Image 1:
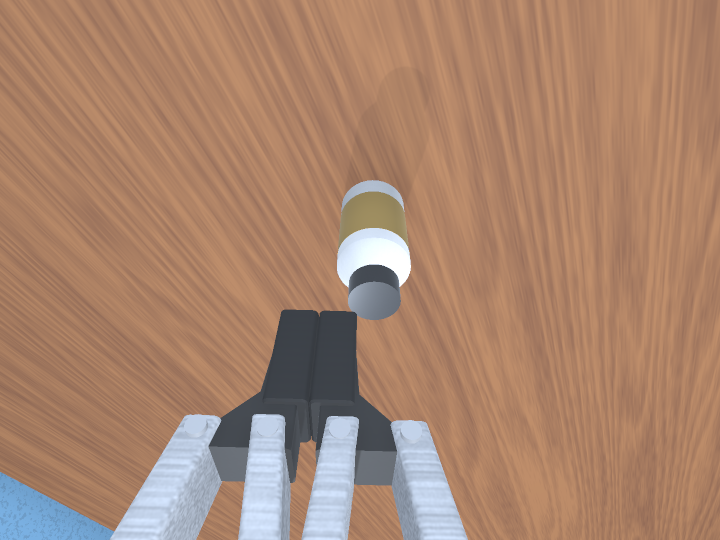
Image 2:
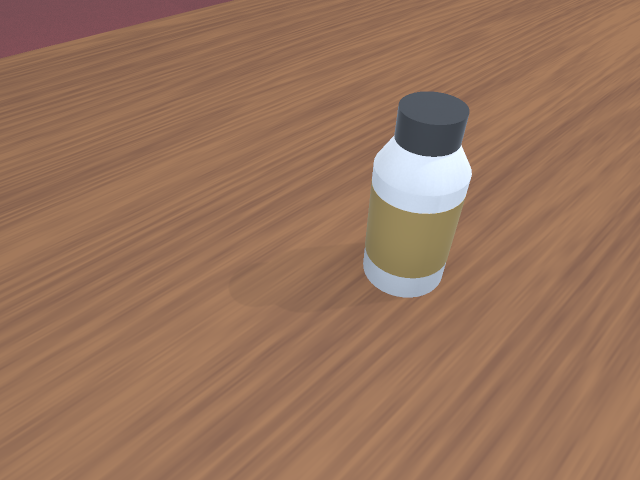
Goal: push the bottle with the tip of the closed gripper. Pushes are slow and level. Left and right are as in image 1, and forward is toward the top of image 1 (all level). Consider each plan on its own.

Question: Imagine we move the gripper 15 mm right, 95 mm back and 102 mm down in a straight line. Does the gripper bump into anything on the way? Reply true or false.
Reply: true

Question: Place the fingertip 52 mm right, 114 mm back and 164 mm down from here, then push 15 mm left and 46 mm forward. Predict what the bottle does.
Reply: It slides along, and stays upright.

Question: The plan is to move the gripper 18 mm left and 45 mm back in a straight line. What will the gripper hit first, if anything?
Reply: Nothing

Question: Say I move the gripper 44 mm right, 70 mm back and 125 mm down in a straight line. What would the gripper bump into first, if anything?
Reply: The bottle

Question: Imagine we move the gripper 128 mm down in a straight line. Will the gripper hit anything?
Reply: No
